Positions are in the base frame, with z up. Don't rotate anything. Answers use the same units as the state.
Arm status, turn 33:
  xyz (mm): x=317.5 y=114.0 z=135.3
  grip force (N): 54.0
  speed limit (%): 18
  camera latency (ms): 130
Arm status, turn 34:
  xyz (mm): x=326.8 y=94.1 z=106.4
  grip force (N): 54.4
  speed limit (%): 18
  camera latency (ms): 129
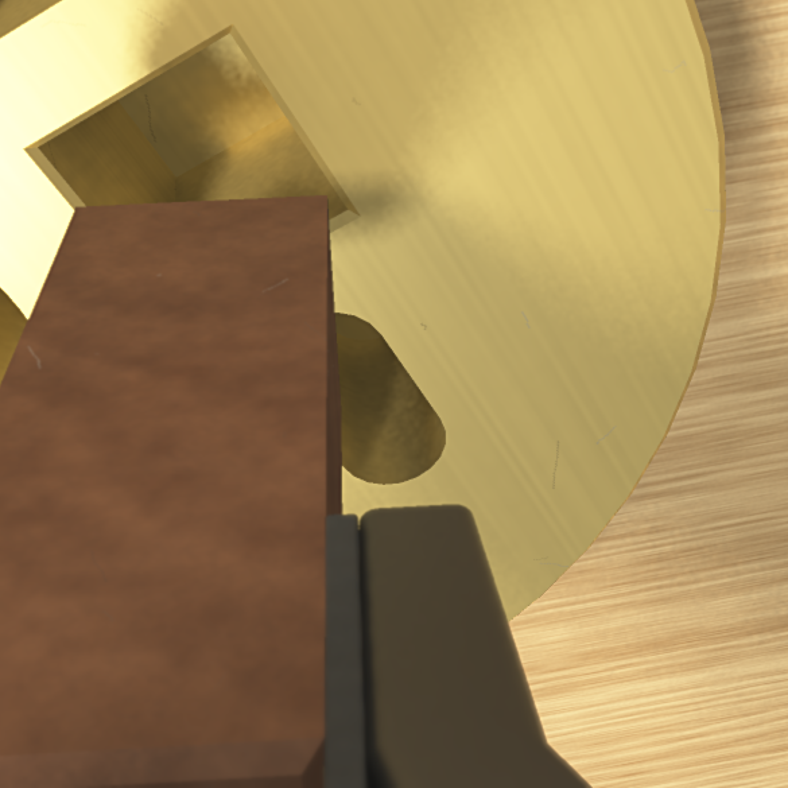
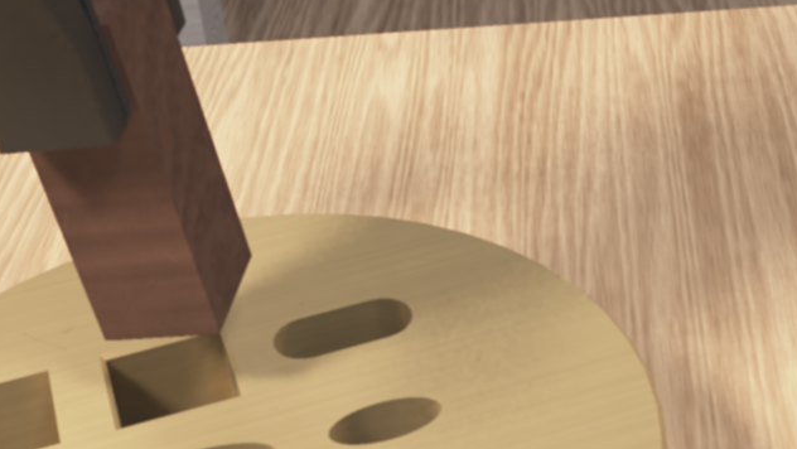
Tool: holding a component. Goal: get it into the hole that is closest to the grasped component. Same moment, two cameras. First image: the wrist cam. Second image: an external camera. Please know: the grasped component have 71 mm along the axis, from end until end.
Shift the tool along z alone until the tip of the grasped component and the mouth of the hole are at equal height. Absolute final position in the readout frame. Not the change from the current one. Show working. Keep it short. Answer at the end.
Now at x=326.8 y=94.1 z=106.4
Move by x=0.0 y=0.0 z=-16.9
x: 326.8 + 0.0 = 326.8
y: 94.1 + 0.0 = 94.1
z: 106.4 - 16.9 = 89.5
Answer: x=326.8 y=94.1 z=89.5
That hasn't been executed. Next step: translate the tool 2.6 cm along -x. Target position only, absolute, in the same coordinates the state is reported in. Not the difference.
x=300.8 y=94.1 z=106.4
